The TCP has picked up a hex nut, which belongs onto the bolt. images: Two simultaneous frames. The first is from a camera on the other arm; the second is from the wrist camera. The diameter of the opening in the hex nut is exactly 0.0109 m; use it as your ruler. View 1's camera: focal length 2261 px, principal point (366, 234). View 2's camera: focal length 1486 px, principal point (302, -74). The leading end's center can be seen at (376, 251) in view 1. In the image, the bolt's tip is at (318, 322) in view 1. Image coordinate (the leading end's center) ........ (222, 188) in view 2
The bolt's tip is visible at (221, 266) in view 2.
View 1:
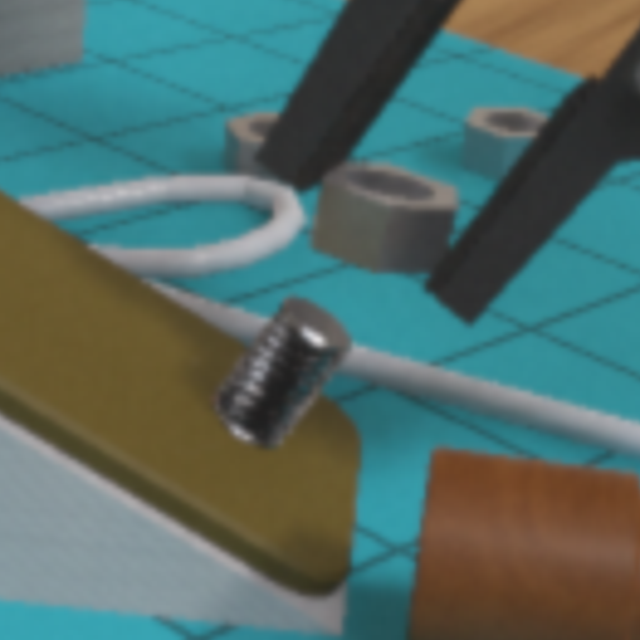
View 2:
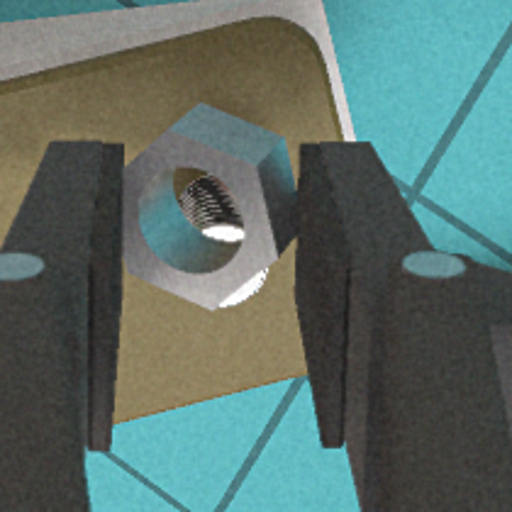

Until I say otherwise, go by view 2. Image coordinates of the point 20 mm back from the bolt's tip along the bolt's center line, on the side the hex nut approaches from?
(228, 356)
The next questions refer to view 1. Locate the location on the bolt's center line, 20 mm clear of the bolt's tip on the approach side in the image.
(417, 188)
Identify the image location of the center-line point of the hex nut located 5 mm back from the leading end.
(384, 212)
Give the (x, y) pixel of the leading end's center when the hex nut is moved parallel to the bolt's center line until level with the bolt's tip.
(342, 296)
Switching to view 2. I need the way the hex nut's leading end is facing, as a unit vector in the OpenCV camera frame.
[0.31, -0.20, 0.93]
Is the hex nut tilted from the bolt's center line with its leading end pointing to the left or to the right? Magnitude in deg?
23° right
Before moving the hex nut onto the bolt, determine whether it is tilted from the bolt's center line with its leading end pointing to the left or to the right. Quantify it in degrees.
23° right
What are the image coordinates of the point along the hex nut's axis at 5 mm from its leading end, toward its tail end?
(204, 207)
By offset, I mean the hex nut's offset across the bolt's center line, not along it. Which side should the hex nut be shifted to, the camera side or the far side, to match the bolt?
The far side, 11.6 mm.
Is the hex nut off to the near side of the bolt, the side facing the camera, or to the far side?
near
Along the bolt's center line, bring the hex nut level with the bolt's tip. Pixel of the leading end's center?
(220, 164)
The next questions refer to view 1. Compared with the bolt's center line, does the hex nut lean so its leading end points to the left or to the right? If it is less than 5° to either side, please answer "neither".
Right
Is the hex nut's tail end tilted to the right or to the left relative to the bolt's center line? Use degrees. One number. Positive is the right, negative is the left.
-23
